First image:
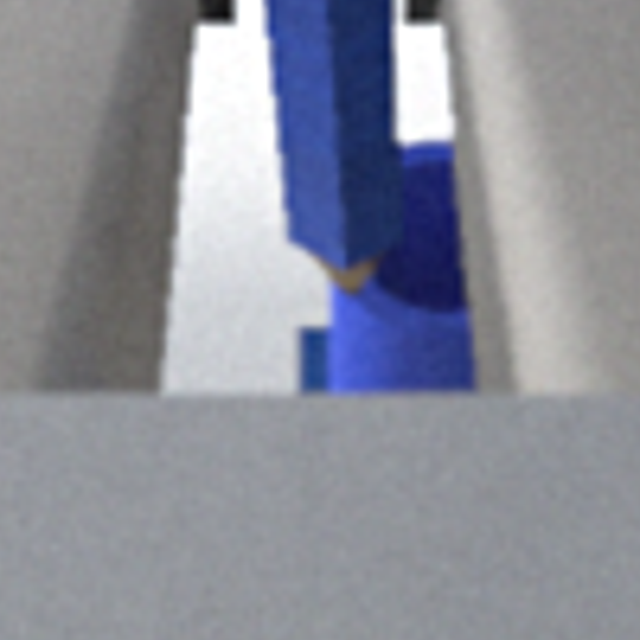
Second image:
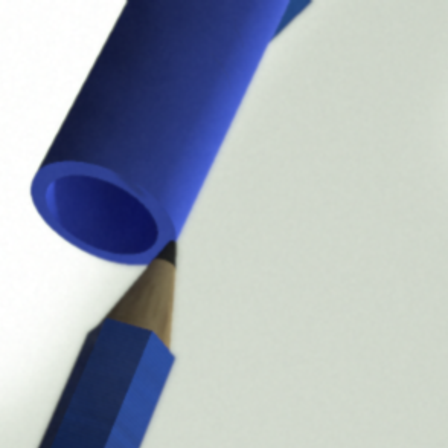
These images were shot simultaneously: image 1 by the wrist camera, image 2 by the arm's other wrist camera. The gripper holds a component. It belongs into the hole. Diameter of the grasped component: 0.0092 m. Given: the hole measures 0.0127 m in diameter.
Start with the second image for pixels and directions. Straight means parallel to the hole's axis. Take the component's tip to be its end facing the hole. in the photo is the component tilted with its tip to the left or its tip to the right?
left
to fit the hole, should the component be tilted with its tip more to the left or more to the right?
right
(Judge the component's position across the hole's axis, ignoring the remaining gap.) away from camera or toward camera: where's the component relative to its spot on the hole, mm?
toward camera, 4 mm
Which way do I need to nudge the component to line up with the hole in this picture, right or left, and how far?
Left, 8 mm
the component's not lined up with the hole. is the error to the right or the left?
to the right
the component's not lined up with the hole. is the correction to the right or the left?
to the left
